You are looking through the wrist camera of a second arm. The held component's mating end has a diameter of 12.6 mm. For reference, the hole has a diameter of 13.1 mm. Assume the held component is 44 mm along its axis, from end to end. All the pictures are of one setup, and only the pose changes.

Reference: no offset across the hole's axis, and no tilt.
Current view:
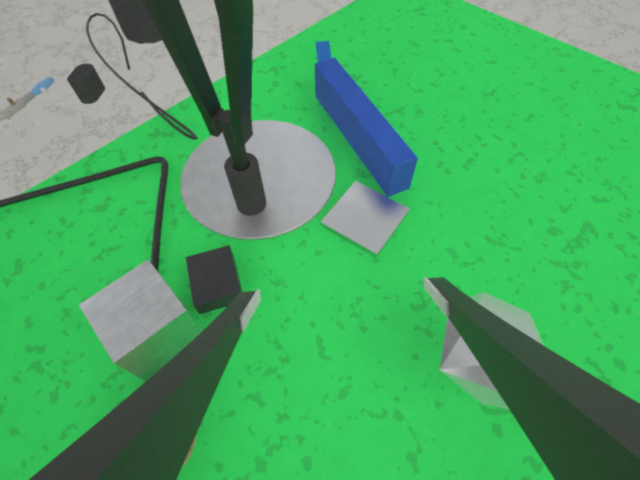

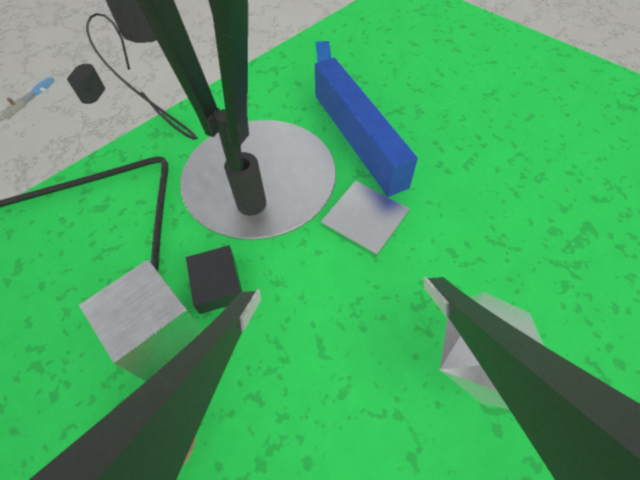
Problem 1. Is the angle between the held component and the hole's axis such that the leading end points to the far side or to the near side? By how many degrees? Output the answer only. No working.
near side, 4 deg
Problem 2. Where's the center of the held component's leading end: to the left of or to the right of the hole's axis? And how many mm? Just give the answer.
left, 4.2 mm

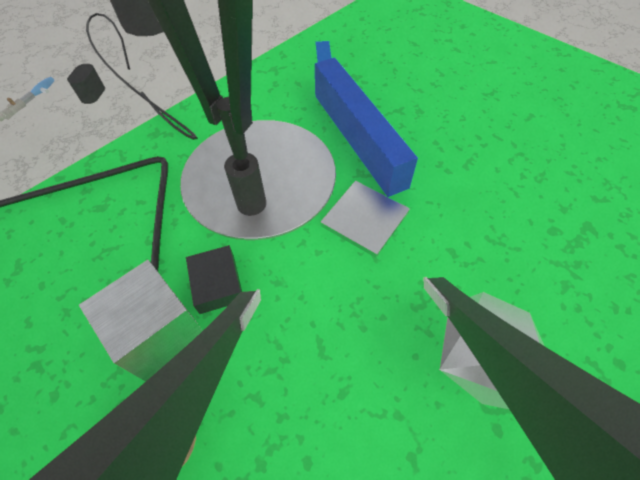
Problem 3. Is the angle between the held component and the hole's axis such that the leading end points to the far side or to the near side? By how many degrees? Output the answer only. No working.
0 deg
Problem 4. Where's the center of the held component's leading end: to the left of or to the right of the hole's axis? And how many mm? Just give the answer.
right, 1.5 mm

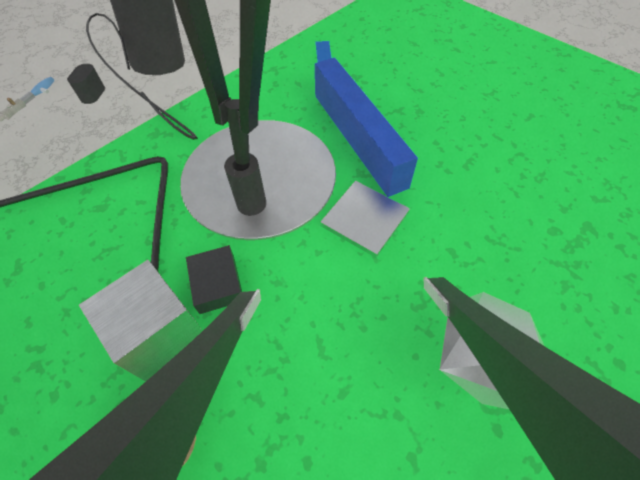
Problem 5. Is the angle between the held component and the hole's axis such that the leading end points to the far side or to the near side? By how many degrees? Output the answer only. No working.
near side, 9 deg
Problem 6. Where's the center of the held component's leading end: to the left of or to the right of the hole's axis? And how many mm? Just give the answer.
right, 1.9 mm

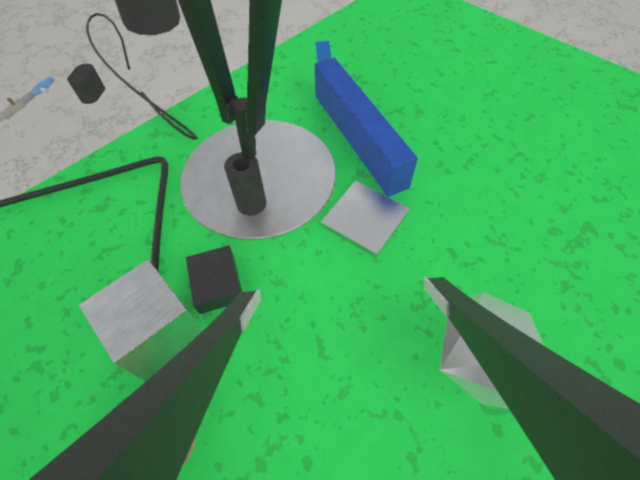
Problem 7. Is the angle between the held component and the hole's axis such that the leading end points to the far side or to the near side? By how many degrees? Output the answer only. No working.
0 deg
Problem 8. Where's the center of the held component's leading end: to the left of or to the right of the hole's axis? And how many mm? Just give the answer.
right, 7.6 mm
